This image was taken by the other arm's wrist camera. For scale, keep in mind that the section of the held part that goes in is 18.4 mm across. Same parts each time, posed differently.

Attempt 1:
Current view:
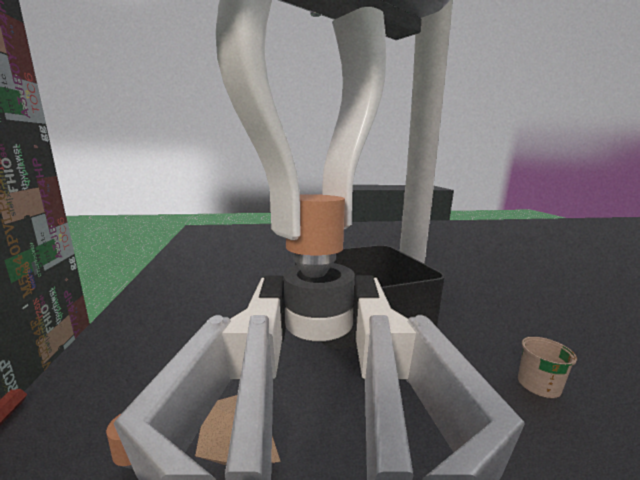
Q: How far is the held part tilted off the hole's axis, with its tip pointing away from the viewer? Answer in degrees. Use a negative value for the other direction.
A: -2
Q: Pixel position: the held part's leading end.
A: (314, 273)
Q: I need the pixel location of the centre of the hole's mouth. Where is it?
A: (319, 274)
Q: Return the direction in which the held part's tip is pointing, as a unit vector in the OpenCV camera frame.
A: [-0.02, 0.96, 0.26]

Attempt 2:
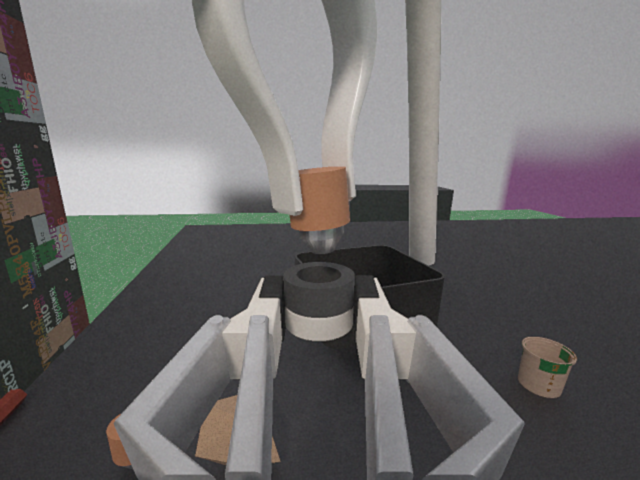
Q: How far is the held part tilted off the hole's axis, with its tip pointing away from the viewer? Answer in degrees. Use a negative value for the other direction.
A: 1
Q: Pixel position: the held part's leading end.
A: (323, 250)
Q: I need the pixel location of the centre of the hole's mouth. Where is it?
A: (319, 274)
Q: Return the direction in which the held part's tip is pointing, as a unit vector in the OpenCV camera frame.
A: [0.10, 0.95, 0.31]

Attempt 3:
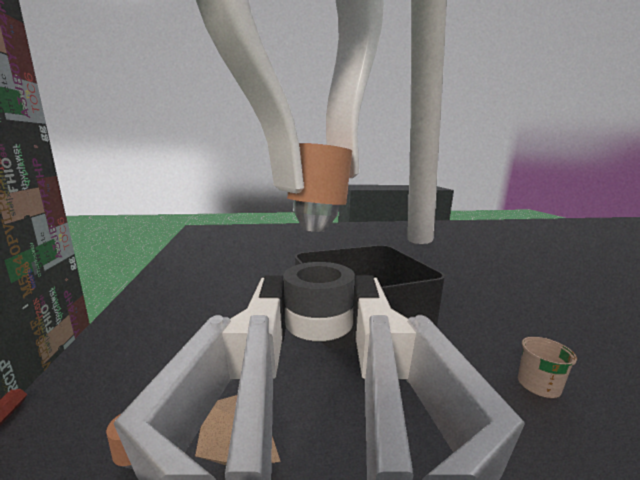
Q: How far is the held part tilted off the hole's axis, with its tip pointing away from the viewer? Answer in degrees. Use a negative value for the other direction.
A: -5
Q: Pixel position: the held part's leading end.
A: (313, 229)
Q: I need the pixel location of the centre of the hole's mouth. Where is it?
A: (319, 274)
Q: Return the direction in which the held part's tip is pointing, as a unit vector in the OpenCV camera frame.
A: [-0.10, 0.98, 0.20]

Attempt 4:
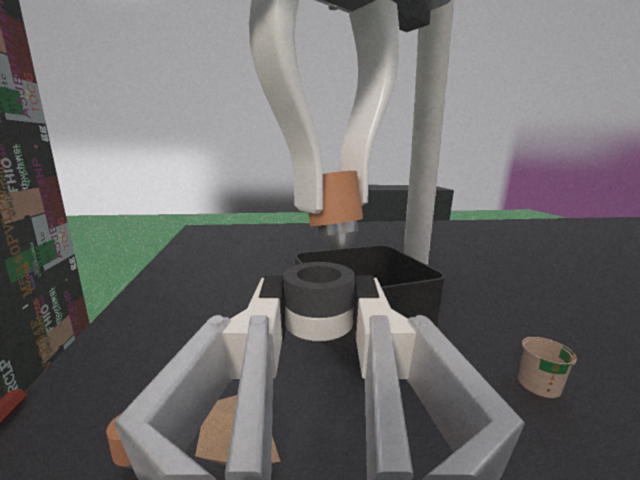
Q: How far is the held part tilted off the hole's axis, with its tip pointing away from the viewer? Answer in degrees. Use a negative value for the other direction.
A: -10
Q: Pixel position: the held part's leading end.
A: (339, 247)
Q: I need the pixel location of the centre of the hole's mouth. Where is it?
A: (319, 274)
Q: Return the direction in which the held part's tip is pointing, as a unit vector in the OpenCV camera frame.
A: [0.14, 0.98, 0.12]

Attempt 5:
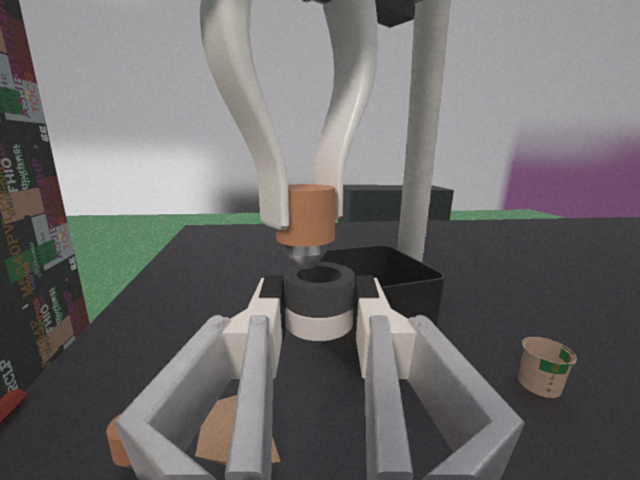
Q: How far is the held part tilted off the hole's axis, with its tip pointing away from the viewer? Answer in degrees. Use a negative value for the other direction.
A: 0
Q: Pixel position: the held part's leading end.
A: (305, 264)
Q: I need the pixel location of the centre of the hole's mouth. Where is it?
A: (319, 274)
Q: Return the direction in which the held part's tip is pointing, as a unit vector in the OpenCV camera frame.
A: [0.00, 0.96, 0.29]

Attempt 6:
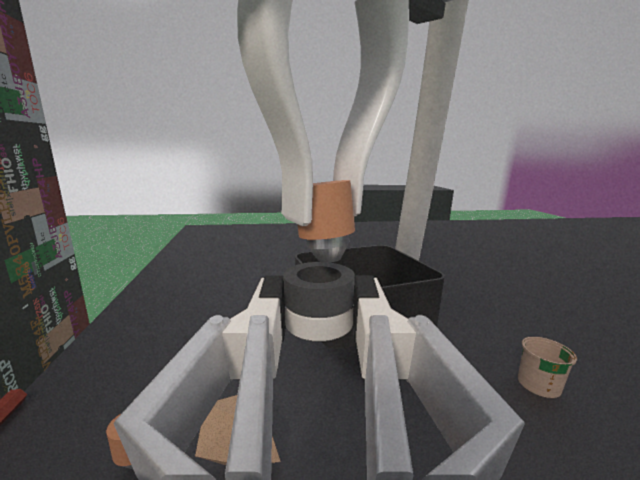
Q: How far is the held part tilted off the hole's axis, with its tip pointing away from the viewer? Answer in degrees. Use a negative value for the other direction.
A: -3
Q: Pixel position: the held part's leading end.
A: (329, 259)
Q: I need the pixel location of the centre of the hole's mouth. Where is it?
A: (319, 274)
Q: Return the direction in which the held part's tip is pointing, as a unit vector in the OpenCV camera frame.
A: [0.11, 0.97, 0.23]

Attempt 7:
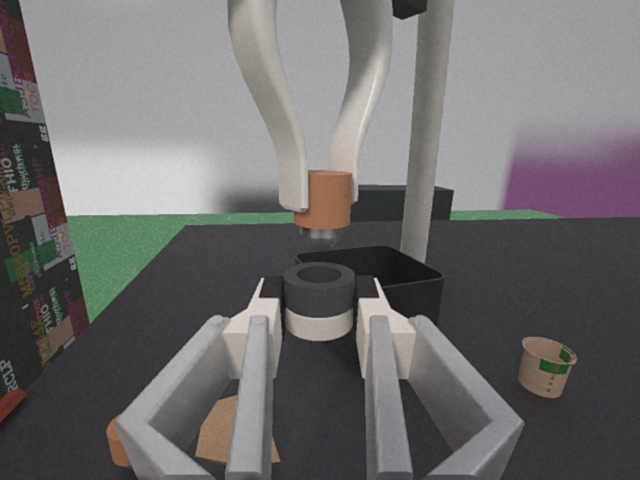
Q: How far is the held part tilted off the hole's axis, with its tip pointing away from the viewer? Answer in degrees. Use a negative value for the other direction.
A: 1
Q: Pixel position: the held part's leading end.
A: (320, 248)
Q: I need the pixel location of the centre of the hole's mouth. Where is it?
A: (319, 274)
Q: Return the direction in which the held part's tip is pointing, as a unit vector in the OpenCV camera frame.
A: [-0.02, 0.95, 0.31]

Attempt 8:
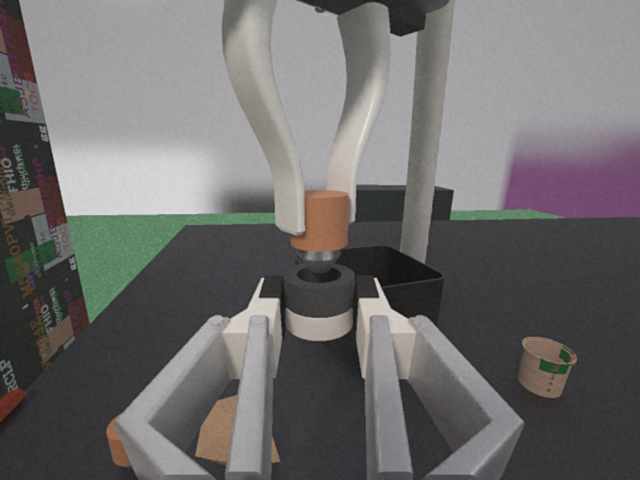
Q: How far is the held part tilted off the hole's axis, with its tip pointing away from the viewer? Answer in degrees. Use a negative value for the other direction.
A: 0
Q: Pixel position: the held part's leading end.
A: (319, 268)
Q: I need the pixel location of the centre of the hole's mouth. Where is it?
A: (319, 274)
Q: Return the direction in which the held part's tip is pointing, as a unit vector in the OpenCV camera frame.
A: [0.00, 0.96, 0.29]
